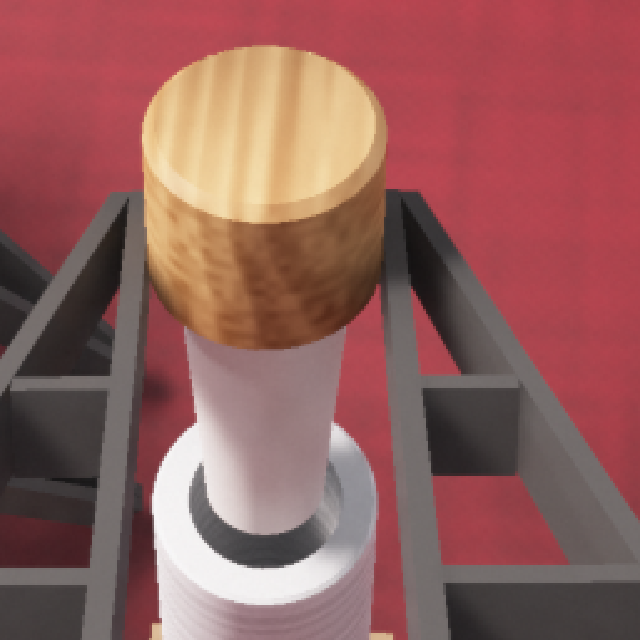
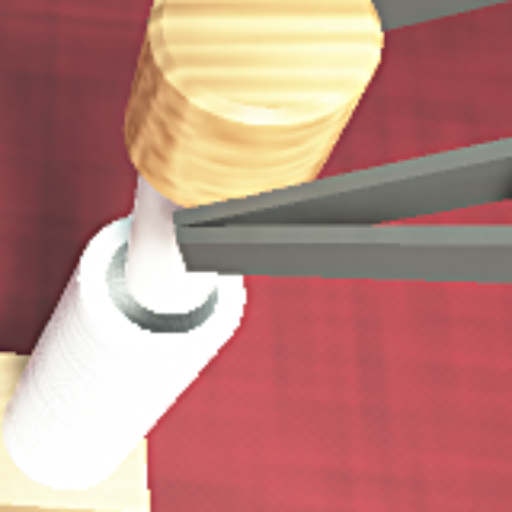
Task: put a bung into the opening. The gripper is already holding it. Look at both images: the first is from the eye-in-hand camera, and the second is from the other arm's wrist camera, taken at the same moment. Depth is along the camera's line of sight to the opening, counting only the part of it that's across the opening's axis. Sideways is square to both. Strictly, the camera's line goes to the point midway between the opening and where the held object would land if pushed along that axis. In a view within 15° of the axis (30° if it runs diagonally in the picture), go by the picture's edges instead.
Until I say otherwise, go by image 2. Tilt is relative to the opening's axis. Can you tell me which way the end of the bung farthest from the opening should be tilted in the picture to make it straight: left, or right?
Right

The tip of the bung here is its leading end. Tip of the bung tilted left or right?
Right
